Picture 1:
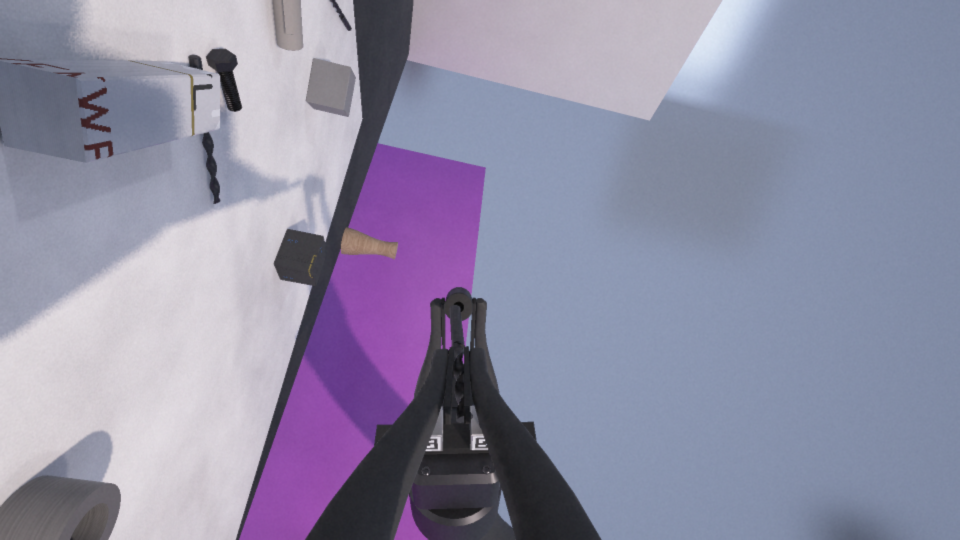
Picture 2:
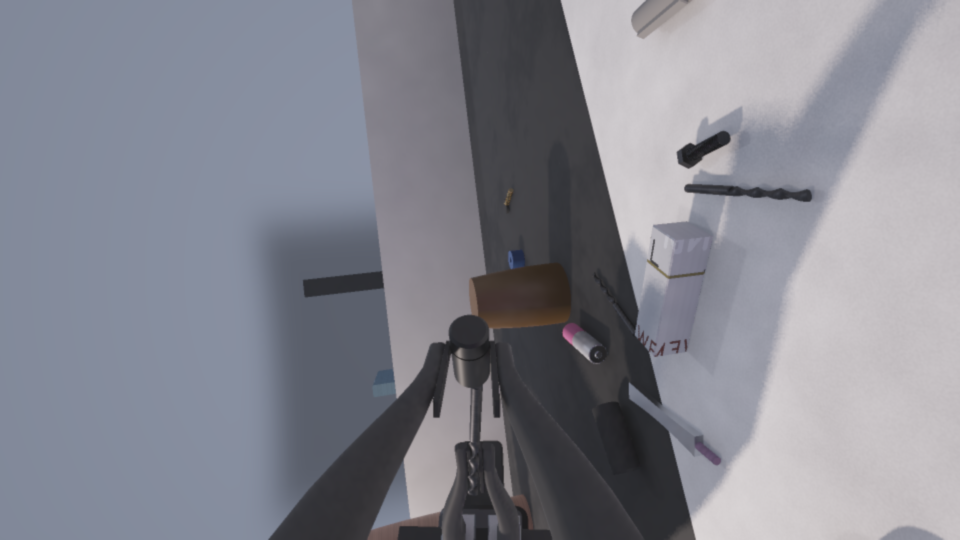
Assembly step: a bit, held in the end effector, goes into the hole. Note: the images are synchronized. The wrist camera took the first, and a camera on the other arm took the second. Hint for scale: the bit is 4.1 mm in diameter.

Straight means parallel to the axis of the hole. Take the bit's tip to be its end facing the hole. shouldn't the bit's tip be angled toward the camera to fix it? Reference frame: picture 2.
yes
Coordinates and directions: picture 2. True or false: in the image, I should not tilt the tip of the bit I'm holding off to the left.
False
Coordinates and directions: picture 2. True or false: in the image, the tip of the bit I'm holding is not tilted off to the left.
True
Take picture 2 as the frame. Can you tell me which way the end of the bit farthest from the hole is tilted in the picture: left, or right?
Left
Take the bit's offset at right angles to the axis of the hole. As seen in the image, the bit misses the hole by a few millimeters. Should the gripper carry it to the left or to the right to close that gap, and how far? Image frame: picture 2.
To the left, 1.3 mm
